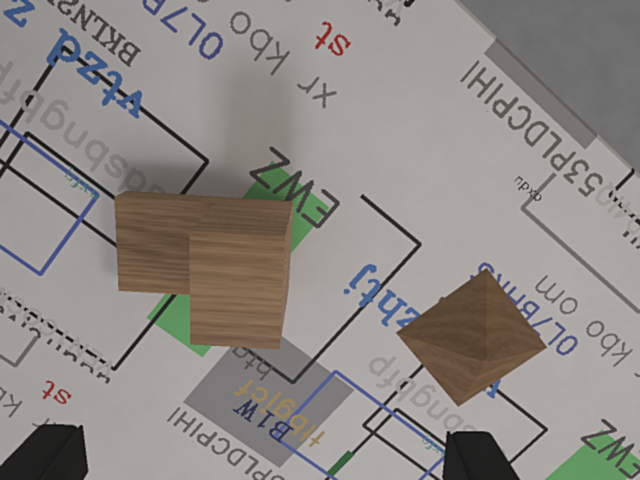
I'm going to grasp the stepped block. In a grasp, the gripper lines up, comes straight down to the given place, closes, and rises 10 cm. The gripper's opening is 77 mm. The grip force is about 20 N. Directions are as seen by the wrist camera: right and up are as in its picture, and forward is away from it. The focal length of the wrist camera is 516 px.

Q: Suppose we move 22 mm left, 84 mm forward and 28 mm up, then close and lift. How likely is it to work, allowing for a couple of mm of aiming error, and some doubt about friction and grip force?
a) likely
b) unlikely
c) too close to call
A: c

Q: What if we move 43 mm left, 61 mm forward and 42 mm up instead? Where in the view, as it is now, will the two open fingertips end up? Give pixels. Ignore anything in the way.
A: [39, 249] and [270, 253]

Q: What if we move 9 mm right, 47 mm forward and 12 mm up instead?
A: [184, 347] and [436, 352]

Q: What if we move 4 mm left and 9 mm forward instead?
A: [88, 432] and [418, 437]

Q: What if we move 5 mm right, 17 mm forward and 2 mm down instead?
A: [136, 428] and [447, 433]

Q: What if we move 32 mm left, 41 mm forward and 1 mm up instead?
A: [39, 389] and [302, 394]

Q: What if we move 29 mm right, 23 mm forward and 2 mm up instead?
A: [238, 405] and [534, 409]
